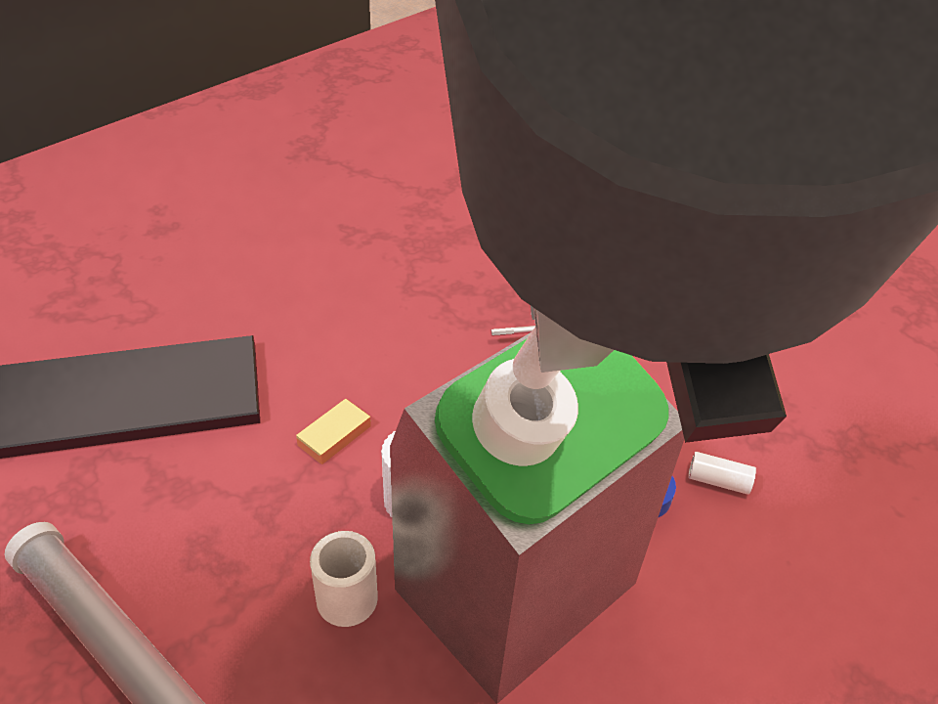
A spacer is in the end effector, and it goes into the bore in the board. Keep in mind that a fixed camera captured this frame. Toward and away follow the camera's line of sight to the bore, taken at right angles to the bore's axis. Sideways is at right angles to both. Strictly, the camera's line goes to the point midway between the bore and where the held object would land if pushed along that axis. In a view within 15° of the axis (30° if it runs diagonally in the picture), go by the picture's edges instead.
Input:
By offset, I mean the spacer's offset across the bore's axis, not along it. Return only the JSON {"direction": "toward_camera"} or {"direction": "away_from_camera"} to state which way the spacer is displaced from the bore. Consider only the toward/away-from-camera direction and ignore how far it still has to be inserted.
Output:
{"direction": "away_from_camera"}
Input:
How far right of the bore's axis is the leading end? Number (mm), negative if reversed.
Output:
-3.7
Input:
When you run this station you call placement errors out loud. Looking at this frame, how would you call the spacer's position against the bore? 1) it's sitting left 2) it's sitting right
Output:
1
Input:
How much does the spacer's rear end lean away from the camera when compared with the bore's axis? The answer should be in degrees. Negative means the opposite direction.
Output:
-6.2
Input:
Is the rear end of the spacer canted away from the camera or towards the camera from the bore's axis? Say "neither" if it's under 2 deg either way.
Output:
towards
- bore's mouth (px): (532,399)
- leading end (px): (533,368)
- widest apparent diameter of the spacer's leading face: 44 px
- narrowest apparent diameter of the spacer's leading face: 38 px
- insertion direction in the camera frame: [-0.24, 0.51, 0.83]
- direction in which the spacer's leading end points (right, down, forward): [-0.22, 0.41, 0.88]
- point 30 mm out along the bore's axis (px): (573,335)
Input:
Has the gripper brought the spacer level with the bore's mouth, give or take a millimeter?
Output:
no
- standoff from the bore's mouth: 5.3 mm
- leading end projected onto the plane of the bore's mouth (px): (527,379)
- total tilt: 6.6 deg
